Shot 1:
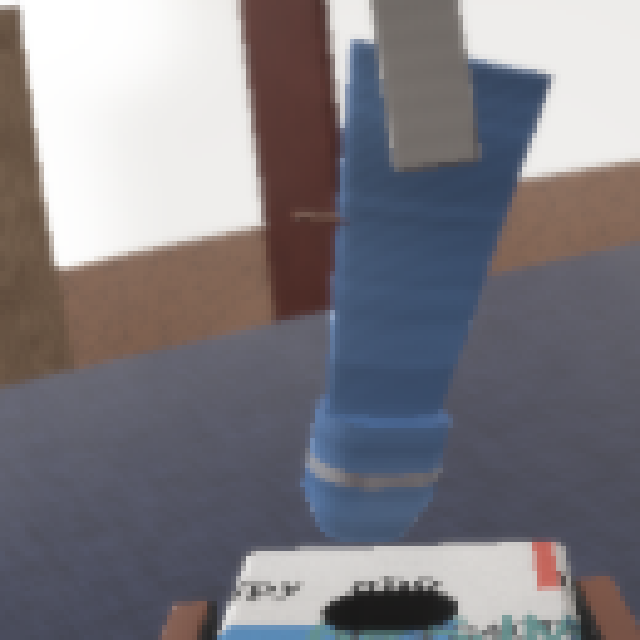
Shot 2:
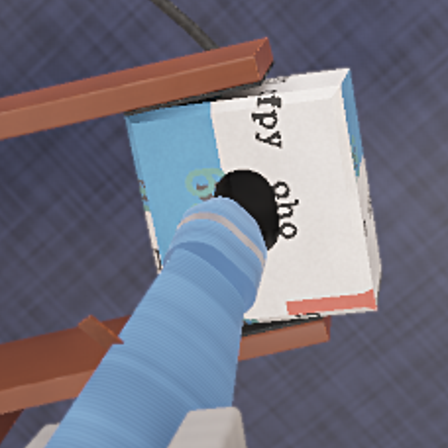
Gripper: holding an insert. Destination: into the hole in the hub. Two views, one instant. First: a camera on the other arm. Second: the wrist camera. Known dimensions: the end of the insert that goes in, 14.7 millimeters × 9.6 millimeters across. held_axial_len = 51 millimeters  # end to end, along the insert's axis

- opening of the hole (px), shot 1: (389, 610)
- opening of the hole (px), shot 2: (247, 212)
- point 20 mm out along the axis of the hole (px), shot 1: (377, 442)
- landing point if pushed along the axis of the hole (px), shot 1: (367, 610)

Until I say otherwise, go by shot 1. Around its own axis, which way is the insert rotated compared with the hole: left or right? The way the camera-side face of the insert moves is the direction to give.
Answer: right
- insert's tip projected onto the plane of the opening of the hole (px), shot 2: (245, 198)
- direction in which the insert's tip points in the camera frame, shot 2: [0.04, -0.44, 0.90]
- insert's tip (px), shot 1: (361, 527)

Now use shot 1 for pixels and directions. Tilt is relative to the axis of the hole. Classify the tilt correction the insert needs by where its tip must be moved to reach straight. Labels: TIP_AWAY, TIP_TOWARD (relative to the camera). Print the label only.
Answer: TIP_TOWARD
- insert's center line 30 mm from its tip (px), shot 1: (414, 262)

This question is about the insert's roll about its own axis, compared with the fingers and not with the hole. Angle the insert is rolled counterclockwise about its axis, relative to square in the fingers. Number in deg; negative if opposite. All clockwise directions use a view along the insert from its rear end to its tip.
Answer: 30

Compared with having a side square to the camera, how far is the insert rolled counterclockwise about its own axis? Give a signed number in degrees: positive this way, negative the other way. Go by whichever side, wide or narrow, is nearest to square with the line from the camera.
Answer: 30
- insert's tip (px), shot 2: (230, 221)

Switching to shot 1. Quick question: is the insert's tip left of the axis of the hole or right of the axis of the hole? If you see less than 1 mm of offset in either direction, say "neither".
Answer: left

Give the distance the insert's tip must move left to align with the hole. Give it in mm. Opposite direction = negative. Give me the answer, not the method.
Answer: -2

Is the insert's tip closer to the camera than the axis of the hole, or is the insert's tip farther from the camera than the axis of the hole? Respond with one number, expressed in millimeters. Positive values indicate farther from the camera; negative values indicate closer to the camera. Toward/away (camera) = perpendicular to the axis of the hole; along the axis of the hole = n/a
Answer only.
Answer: 0
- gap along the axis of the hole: 10 mm

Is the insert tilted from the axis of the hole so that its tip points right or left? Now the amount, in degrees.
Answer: left, 14°

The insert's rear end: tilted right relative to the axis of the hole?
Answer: yes
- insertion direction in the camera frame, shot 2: [0.06, -0.21, 0.98]
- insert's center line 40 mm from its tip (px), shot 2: (155, 435)
